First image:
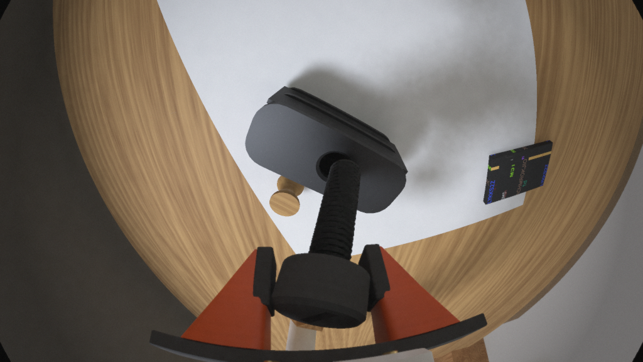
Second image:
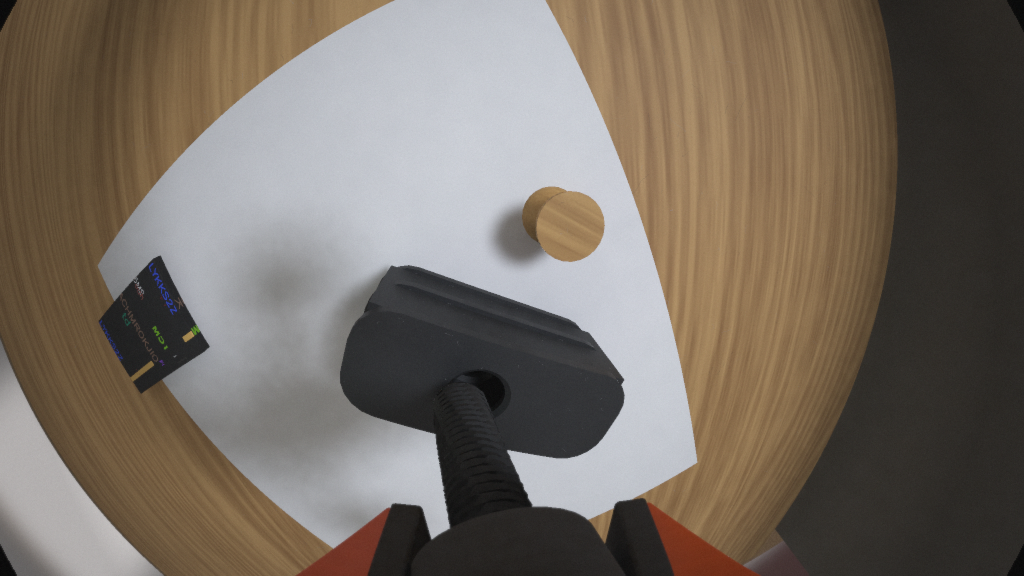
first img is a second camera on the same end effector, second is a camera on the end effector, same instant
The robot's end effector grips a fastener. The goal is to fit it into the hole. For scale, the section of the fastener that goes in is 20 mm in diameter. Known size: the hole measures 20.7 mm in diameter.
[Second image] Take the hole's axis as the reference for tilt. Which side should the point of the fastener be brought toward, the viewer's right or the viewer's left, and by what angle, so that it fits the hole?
The viewer's right, 6.3°

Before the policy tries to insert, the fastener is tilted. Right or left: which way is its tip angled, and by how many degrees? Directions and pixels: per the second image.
Left, 6.3 degrees

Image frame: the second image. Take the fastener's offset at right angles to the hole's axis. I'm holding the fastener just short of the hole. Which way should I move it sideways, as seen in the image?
Right.

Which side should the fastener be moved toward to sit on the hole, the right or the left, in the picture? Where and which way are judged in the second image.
right

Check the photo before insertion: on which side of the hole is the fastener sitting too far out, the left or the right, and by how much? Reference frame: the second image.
The left, 6.9 mm

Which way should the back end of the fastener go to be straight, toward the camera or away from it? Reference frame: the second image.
Away from the camera, by 8.4°.

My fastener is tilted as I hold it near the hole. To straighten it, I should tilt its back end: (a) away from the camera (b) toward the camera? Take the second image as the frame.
a

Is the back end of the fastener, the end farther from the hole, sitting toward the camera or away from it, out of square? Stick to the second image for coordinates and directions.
Toward the camera
